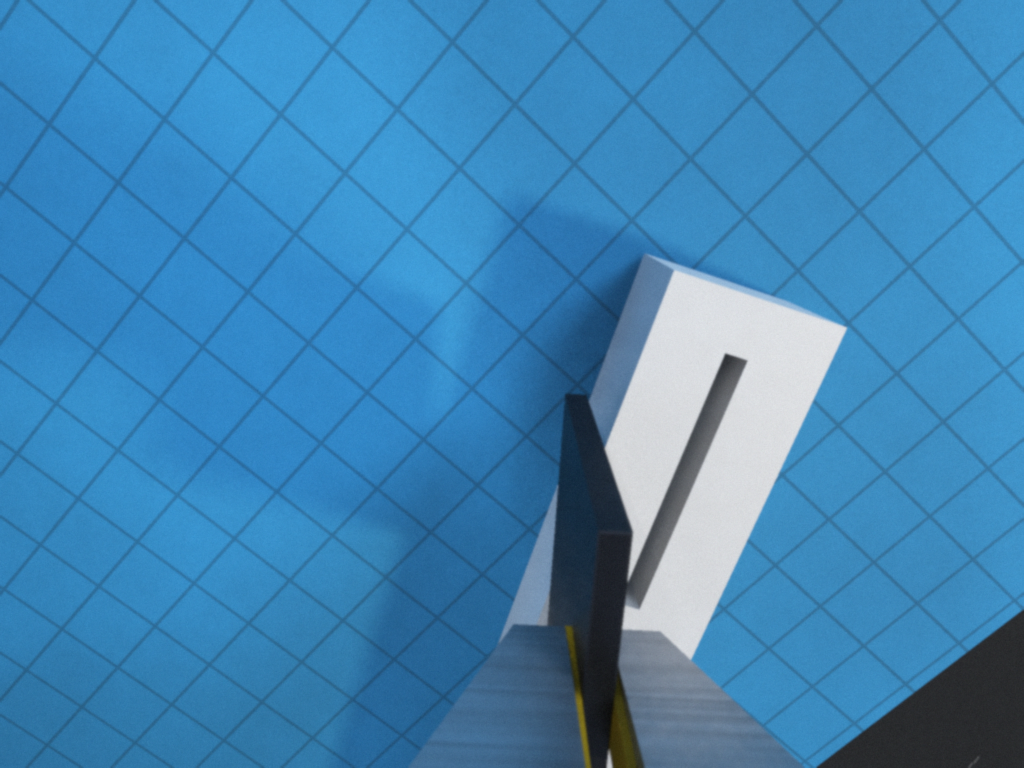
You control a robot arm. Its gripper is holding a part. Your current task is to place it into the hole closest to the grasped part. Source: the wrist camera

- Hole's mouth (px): [679, 488]
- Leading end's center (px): [564, 526]
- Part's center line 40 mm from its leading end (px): [589, 694]
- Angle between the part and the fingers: 0 degrees
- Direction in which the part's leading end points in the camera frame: [0.01, -0.28, 0.96]

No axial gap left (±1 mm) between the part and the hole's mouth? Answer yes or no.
Yes
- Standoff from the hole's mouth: 0 mm
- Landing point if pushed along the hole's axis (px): [564, 526]

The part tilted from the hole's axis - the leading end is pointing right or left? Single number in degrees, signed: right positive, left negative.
0

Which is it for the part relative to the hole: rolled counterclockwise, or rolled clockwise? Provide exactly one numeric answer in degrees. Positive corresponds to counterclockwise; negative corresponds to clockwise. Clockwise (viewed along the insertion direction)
15

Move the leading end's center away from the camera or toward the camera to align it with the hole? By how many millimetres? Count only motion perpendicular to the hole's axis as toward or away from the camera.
0 mm

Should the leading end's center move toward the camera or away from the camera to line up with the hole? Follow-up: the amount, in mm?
0 mm
